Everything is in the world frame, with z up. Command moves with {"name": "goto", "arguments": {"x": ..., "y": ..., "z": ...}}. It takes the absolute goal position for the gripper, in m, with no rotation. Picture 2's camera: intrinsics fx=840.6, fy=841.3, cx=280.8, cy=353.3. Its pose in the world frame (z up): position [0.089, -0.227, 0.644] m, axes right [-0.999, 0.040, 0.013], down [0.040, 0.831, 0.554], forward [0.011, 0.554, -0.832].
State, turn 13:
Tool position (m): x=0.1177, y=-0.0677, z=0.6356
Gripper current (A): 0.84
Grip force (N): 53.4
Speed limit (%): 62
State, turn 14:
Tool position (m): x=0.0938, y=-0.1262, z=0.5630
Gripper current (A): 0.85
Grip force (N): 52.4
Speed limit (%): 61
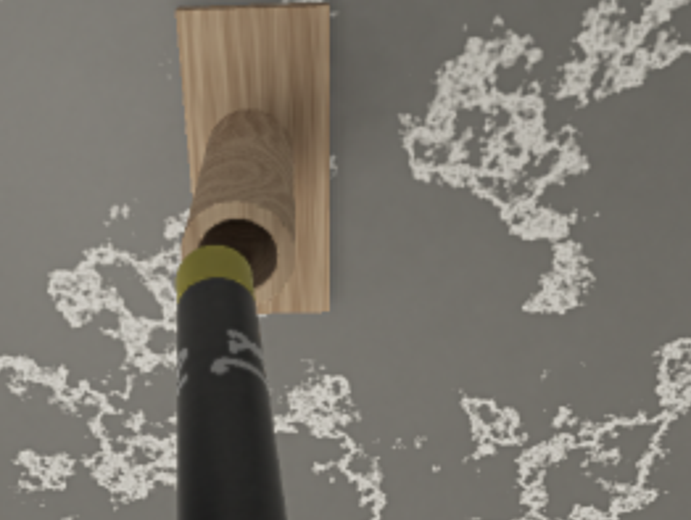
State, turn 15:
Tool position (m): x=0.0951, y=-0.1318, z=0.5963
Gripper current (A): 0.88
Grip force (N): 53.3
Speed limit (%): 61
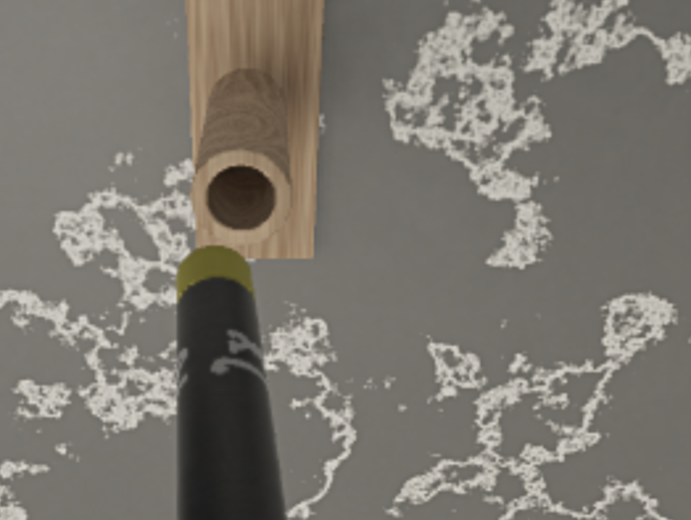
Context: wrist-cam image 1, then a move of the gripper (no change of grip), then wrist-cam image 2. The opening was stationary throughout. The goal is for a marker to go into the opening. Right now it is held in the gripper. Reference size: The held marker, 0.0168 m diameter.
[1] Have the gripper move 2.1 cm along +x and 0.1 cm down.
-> {"name": "goto", "arguments": {"x": 0.1161, "y": -0.1318, "z": 0.5953}}

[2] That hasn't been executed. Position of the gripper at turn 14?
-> x=0.0938, y=-0.1262, z=0.5630
